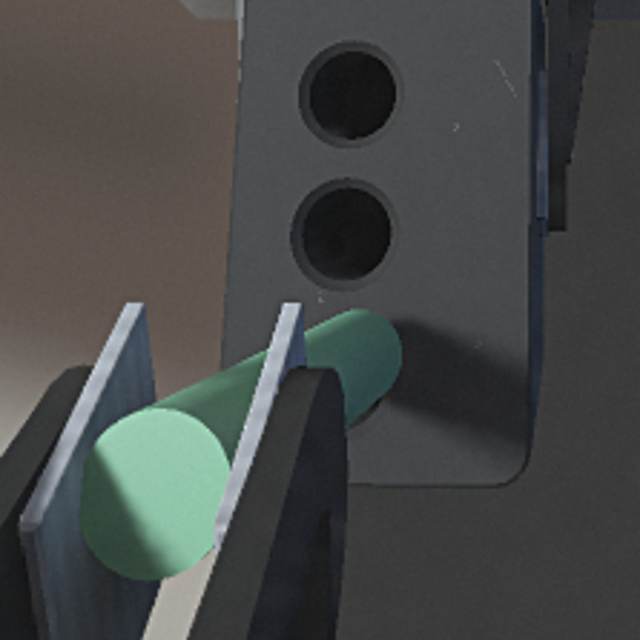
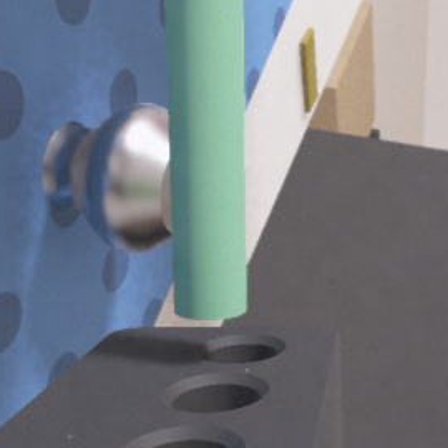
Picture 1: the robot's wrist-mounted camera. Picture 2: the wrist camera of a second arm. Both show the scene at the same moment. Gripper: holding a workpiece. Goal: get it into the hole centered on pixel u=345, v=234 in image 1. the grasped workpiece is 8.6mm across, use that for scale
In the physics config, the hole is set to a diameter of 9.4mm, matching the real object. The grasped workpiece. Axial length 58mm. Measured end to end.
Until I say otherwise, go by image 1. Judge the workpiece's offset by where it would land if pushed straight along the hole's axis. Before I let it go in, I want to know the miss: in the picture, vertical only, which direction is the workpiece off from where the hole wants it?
Down
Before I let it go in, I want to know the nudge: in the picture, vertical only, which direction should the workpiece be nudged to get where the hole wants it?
Up
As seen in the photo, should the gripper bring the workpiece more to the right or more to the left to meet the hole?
It should bring it more to the left.
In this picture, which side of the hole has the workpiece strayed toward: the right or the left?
It has strayed toward the right.
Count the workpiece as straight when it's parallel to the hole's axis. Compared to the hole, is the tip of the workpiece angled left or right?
Right.
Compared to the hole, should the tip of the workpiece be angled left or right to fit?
Left.
